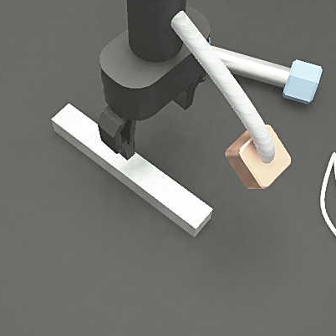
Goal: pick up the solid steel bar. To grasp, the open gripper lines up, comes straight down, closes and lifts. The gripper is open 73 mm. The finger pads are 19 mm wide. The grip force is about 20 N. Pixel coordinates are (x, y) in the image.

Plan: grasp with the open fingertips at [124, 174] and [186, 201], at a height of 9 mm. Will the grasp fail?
Yes
